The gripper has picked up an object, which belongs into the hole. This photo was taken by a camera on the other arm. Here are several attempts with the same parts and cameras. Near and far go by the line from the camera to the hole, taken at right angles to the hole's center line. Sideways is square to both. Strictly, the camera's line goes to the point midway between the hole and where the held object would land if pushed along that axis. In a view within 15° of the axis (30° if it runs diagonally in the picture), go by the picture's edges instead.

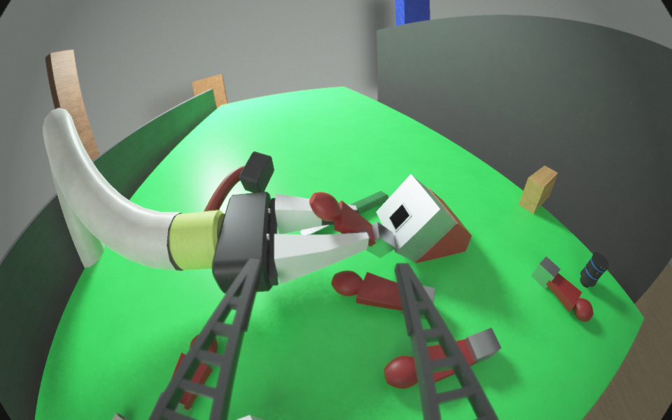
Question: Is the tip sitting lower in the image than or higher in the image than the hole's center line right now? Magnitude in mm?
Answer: 31.0 mm lower

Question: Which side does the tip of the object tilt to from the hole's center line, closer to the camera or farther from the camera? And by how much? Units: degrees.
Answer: 2° closer
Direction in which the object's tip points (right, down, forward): [0.76, 0.49, 0.42]

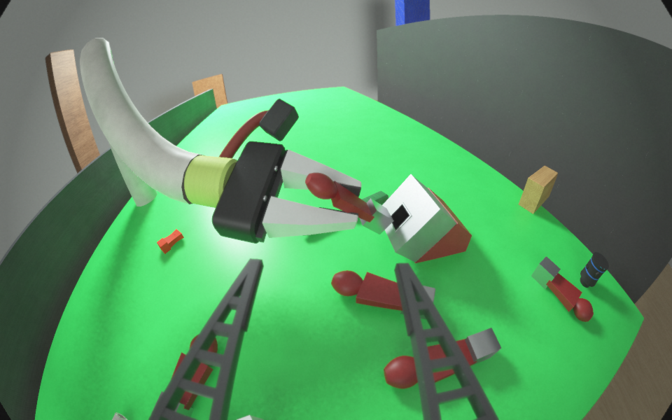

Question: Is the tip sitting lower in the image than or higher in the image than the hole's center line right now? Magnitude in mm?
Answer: 12.2 mm lower

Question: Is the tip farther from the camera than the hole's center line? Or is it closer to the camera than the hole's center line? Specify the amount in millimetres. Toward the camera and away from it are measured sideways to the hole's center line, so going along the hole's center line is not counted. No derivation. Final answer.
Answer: 5.1 mm farther

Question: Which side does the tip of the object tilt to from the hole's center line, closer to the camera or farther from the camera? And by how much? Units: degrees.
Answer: 1° farther
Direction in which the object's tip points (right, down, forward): [0.78, 0.41, 0.46]

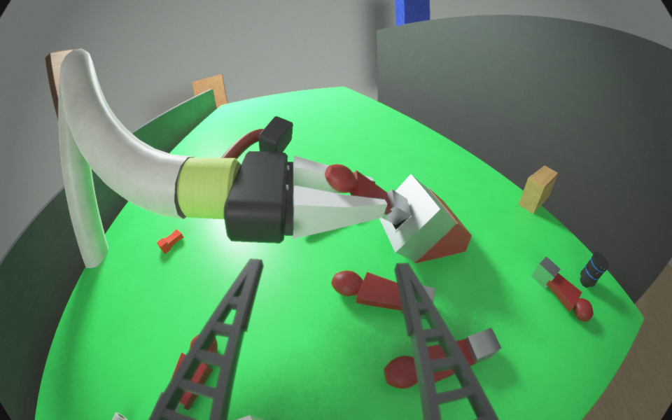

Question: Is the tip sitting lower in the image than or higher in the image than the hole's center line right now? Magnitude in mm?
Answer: 5.5 mm higher

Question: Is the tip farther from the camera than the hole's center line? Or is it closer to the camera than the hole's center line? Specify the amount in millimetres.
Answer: 1.7 mm closer

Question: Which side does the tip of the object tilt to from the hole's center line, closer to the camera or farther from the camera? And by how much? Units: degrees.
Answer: 2° farther
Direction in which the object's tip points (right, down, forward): [0.80, 0.37, 0.47]

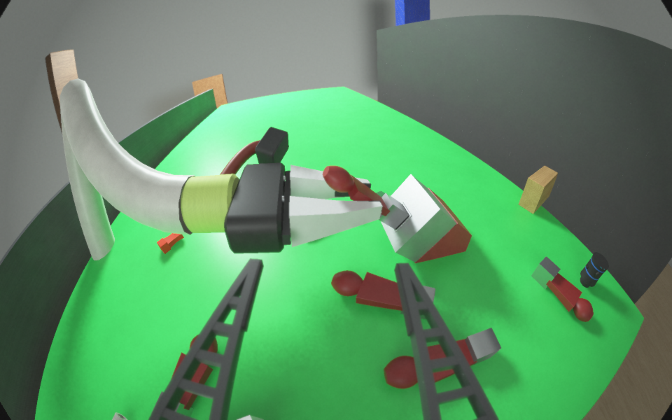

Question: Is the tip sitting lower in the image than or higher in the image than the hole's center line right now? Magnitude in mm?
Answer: 0.1 mm higher

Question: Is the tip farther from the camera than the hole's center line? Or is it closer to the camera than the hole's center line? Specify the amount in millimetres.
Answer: 0.1 mm farther

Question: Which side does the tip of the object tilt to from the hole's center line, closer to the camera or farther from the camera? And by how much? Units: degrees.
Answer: 0°
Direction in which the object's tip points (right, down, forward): [0.79, 0.42, 0.45]

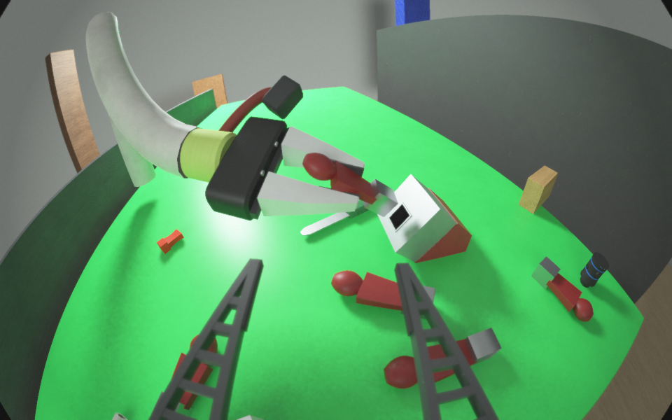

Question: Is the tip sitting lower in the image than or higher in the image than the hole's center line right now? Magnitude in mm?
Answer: 5.7 mm higher

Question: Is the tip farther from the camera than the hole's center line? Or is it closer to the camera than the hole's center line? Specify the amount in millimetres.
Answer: 1.9 mm closer

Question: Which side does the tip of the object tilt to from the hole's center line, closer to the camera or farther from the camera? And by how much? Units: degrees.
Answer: 2° closer
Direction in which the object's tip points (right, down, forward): [0.83, 0.38, 0.42]

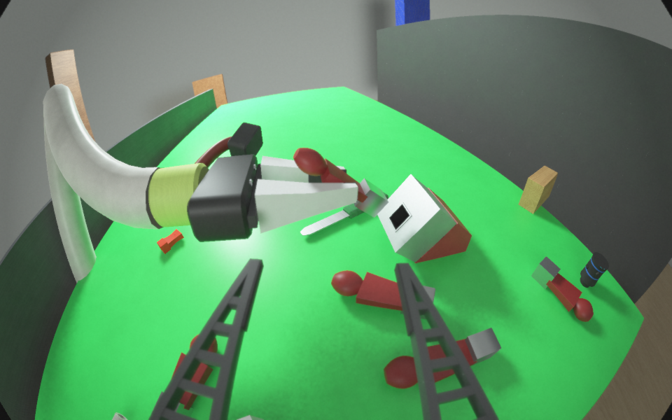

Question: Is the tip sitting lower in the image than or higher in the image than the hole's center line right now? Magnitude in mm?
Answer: 0.0 mm

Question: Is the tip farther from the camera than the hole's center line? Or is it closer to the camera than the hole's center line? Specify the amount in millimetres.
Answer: 0.1 mm closer

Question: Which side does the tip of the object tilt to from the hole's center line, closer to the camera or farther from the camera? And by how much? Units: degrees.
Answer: 0°
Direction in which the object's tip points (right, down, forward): [0.79, 0.43, 0.45]

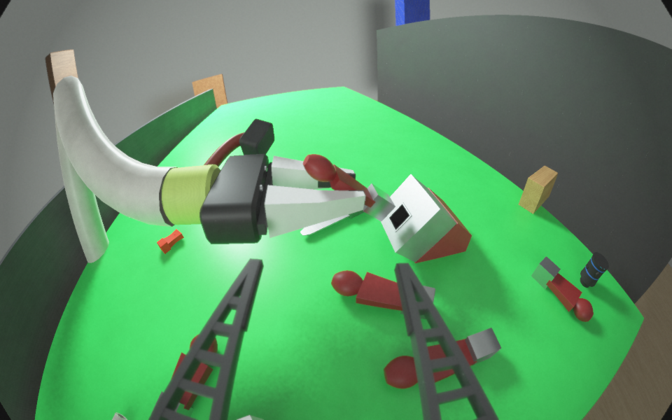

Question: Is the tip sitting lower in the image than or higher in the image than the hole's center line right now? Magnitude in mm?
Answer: 0.0 mm

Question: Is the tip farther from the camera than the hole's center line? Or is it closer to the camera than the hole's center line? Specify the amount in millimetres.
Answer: 0.0 mm

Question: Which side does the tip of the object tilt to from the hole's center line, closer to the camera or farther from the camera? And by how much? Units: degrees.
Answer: 0°
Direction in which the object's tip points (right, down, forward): [0.79, 0.42, 0.45]
